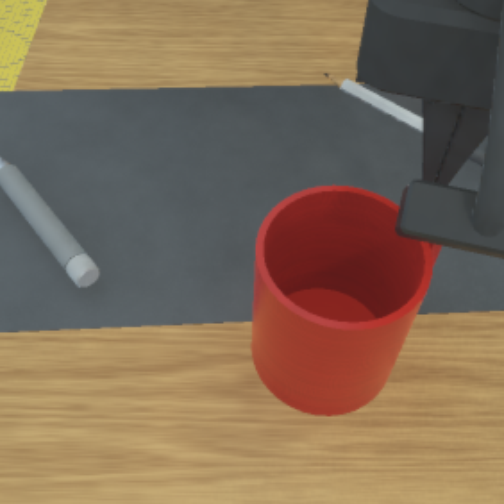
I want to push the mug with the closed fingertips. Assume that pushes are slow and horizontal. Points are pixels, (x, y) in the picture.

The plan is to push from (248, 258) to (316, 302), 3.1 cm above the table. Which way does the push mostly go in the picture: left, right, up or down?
right

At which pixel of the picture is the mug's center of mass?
(339, 306)

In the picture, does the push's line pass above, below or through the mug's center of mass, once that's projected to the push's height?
Through it

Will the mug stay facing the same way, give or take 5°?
Yes.
